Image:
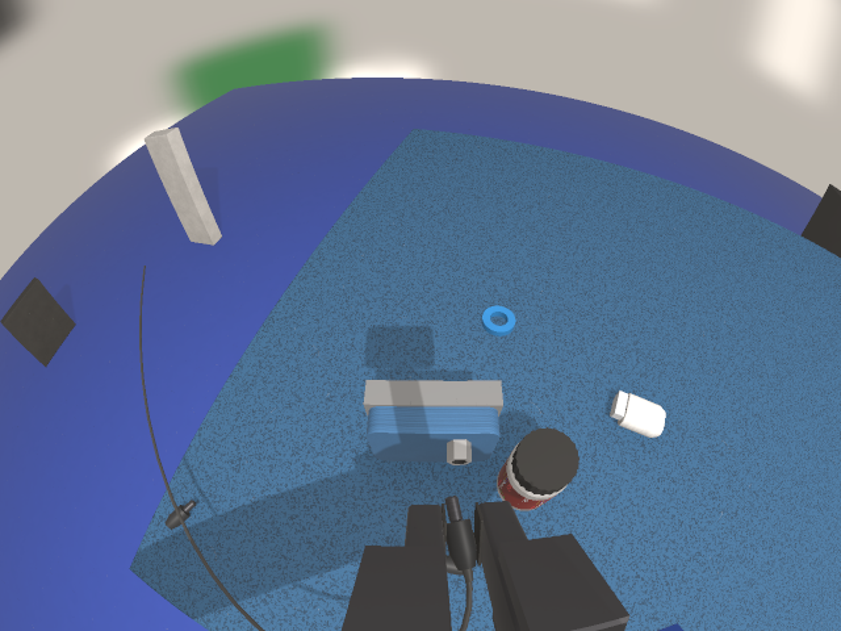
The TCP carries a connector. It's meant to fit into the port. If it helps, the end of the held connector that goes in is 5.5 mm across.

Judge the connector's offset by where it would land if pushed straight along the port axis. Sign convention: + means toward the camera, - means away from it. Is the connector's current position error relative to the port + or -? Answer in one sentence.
The error is +.

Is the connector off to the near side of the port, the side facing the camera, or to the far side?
near

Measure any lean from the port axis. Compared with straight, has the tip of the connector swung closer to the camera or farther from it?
closer

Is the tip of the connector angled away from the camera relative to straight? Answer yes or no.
no

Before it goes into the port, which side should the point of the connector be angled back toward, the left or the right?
It should be angled back toward the right.

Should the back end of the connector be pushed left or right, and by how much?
Left, 12°

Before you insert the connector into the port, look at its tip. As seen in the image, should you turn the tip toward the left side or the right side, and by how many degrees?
The right side, 12 degrees

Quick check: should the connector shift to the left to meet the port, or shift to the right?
It should shift to the right.
